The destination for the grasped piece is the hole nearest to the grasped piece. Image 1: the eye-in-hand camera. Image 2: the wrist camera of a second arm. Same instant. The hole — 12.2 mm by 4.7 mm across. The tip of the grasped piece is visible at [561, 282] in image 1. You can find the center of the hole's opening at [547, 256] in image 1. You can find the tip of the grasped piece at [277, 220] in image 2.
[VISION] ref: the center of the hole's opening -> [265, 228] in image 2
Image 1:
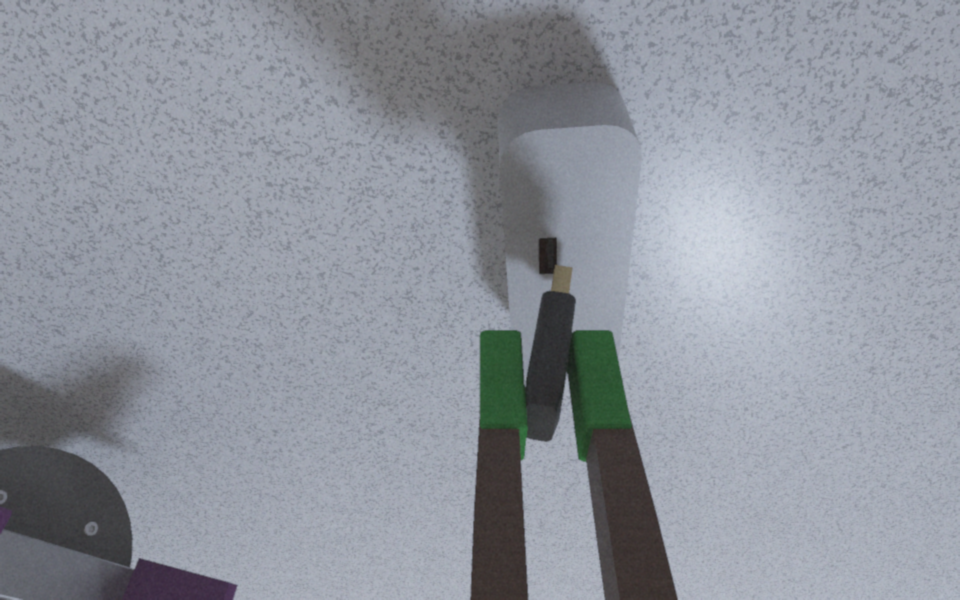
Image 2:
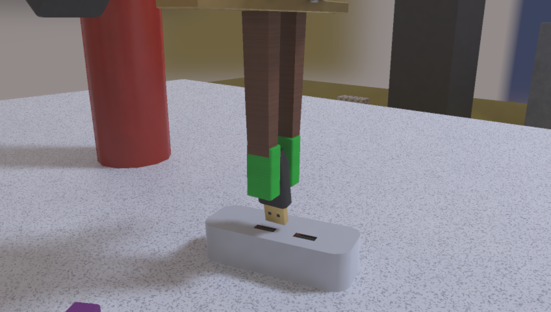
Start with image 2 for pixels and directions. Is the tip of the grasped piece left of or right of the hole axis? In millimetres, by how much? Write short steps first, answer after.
Tip at [277, 220], hole at [265, 228]
Gap along the axis ≈ 4.2 mm
Pushed straight in, it lands at [277, 227]
Its miss has a component of 11.9 px right
Scale that way ≈ 1.84 px/mm
Offset = 11.9 / 1.84 = 6.5 mm
So: 6.5 mm right

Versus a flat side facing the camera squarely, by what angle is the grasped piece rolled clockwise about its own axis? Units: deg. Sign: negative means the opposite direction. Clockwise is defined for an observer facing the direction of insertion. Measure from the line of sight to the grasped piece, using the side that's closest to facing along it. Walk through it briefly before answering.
Across its tip, its midline runs from [267, 218] to [286, 223]
Square to the camera, that would run from [265, 222] to [288, 219]
So it's rolled about 33° clockwise
So: 33

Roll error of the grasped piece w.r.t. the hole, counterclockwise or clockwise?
clockwise

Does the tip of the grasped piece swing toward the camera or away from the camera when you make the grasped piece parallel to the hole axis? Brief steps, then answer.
If it were straight, the grasped piece would be seen about 65° from end-on
It's seen about 54° from end-on
Its back end leans 65 - 54 = 11° toward the camera, so its tip points away from the camera
So: toward

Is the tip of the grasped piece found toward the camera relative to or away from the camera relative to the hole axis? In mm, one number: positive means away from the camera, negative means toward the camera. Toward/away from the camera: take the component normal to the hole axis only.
0.4

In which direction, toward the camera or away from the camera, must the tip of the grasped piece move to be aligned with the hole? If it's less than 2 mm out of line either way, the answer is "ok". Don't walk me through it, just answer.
ok
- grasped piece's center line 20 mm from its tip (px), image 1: [552, 339]
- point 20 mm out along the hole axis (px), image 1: [554, 311]
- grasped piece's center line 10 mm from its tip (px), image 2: [275, 205]
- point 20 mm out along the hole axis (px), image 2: [264, 194]
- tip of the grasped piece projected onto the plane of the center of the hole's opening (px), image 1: [560, 271]
